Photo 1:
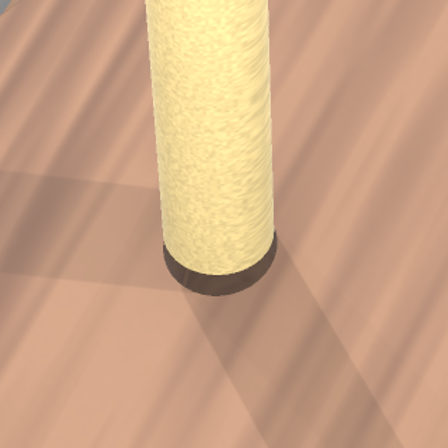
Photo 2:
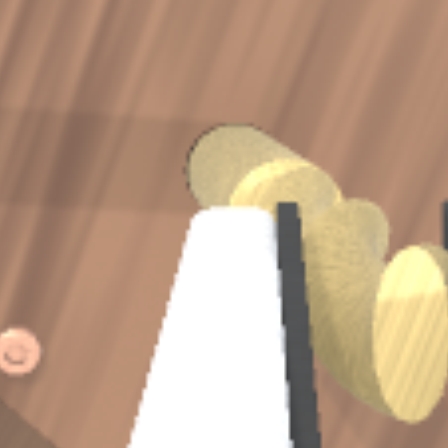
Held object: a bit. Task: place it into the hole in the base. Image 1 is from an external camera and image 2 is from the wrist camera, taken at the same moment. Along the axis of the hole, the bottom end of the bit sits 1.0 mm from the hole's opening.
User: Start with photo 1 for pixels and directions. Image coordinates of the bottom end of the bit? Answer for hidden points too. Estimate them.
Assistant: (219, 238)
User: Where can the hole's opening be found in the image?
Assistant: (220, 245)
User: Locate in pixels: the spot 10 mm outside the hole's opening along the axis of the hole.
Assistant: (205, 191)
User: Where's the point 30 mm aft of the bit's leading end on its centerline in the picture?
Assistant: (207, 9)
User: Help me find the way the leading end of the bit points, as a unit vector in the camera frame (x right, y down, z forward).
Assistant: [-0.03, 0.63, 0.78]
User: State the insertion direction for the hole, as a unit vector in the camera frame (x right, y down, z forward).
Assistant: [0.06, 0.47, 0.88]
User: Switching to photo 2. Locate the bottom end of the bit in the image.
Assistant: (234, 171)
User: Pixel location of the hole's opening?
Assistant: (234, 170)
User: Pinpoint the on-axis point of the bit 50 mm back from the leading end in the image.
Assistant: (293, 225)
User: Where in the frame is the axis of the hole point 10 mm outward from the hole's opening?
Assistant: (237, 197)
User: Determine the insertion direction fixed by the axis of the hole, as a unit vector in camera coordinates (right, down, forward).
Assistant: [-0.01, -0.31, 0.95]
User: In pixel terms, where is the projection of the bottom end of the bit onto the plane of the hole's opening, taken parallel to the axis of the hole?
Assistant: (234, 168)
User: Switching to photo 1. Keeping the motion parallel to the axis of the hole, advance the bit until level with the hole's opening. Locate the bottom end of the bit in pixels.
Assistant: (220, 243)
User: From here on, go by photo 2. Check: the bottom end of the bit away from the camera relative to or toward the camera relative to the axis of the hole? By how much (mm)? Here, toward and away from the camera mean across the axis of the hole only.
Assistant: Toward, 0.2 mm
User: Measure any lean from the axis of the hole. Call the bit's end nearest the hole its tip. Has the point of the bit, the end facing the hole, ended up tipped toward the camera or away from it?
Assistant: Away from it
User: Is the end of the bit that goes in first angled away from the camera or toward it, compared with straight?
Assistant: away
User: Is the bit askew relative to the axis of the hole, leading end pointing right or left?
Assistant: Left
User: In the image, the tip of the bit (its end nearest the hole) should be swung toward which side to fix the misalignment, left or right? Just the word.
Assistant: right
